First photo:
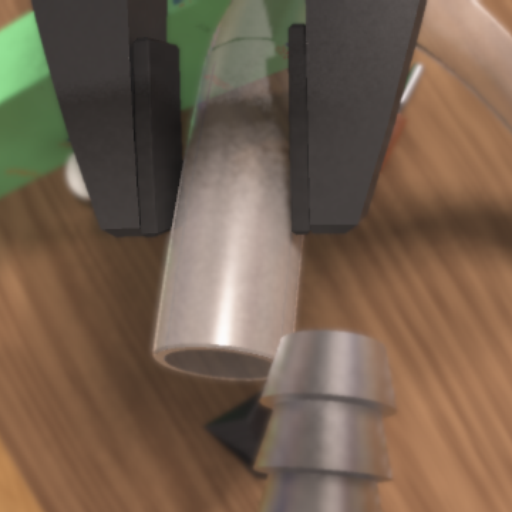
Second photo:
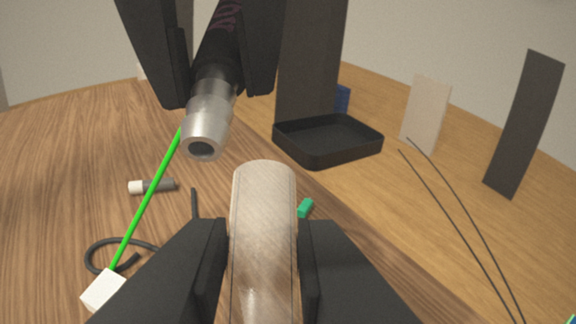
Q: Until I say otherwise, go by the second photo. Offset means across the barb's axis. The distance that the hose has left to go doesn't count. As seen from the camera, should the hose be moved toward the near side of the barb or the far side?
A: near

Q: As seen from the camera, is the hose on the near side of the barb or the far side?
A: far

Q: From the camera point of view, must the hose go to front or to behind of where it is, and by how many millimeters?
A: To front, 7.6 mm

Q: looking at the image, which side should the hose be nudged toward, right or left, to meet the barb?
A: left
